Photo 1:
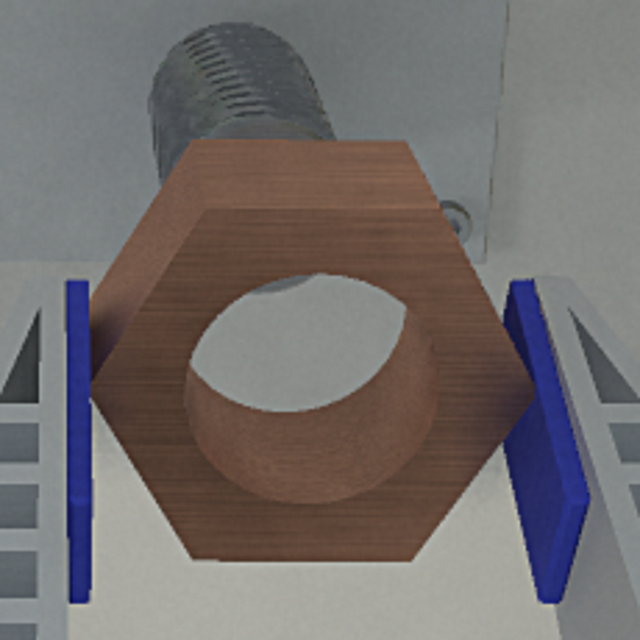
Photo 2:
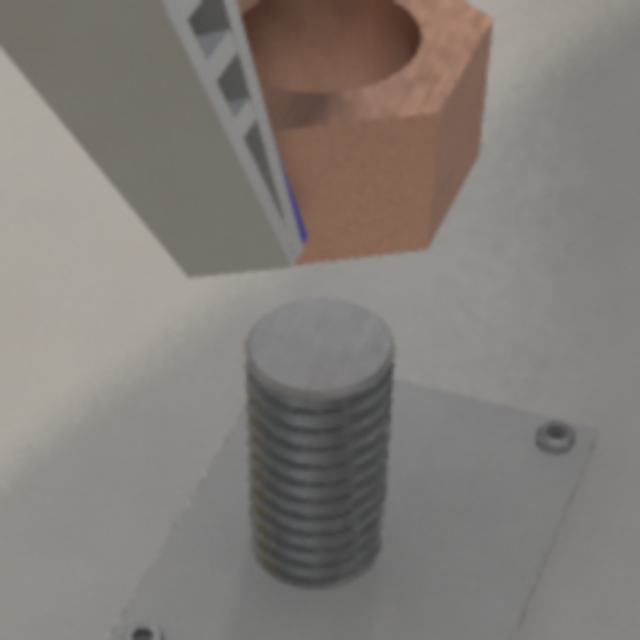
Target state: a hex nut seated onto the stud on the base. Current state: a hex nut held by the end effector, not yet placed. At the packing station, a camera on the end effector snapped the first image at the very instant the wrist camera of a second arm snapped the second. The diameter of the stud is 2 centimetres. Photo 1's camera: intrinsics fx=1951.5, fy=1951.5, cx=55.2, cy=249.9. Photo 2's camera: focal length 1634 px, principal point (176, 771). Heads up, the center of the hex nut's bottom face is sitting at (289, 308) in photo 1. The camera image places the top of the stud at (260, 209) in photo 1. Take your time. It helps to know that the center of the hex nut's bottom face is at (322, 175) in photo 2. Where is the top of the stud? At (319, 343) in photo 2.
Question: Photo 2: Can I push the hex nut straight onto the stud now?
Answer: Yes. It's lined up and straight, so slide it straight on.
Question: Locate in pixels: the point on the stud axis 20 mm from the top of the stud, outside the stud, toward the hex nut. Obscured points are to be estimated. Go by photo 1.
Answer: (282, 287)
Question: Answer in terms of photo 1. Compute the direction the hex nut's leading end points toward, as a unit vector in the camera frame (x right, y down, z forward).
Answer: [0.00, -0.38, 0.93]
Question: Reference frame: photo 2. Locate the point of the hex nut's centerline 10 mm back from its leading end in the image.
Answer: (323, 97)
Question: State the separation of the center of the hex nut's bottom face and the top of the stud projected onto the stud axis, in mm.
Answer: 25
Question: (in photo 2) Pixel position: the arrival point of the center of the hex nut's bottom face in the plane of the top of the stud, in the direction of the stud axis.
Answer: (319, 343)
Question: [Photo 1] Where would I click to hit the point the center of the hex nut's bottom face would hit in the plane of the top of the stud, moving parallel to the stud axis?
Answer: (262, 209)
